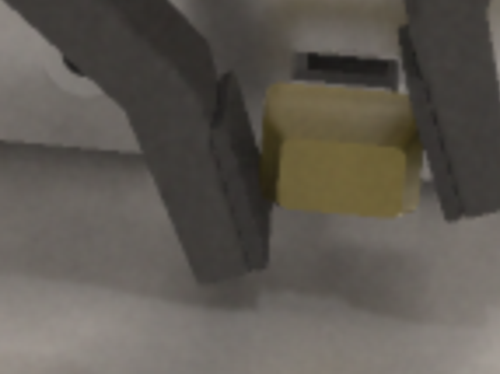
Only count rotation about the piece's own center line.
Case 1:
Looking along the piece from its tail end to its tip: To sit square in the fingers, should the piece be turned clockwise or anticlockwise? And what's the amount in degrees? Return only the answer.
anticlockwise, 21 degrees
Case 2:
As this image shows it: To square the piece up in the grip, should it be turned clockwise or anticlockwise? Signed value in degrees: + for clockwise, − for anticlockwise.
-21
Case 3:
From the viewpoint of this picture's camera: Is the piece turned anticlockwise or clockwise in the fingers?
clockwise
